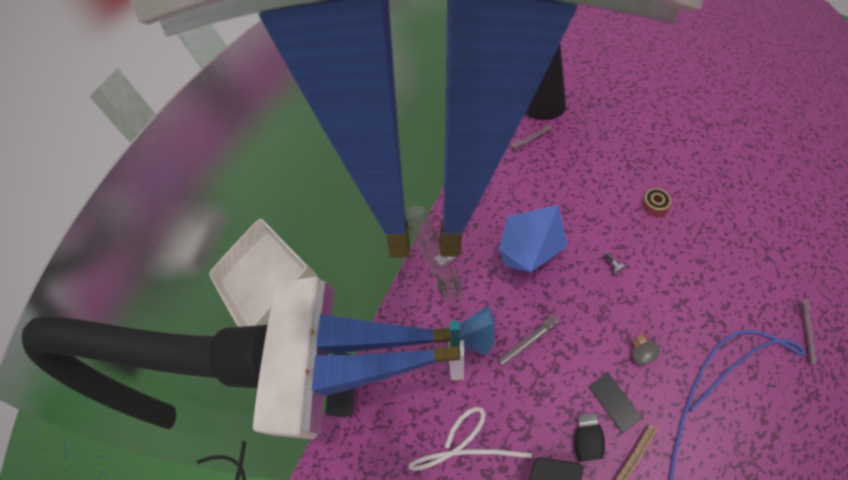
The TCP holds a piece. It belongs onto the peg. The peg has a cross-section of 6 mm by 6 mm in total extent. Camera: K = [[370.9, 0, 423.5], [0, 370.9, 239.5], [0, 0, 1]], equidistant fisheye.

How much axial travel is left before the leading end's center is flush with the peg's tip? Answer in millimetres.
32.6 mm
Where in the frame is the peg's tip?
[454, 325]
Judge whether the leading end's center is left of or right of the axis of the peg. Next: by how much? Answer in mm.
0.0 mm
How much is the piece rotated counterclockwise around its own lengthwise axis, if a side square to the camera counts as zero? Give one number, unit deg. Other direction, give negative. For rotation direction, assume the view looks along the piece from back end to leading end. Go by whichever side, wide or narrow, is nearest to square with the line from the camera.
-20
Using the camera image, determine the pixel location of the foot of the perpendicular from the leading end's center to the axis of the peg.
[453, 303]
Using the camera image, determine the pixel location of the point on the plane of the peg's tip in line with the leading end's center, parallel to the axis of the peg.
[454, 314]
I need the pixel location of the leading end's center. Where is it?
[452, 291]
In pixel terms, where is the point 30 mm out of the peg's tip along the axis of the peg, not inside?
[453, 305]
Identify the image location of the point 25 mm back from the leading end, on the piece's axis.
[442, 269]
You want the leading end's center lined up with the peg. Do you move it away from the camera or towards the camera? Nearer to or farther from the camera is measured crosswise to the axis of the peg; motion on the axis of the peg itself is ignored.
towards
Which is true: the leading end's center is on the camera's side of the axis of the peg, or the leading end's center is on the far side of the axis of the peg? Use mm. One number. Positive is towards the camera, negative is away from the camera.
-7.4
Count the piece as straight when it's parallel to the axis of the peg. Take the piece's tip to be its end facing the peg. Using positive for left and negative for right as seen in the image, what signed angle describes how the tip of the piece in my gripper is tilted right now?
-10°
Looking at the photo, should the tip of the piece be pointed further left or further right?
It should be pointed further left.
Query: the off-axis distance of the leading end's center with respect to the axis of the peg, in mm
7.4
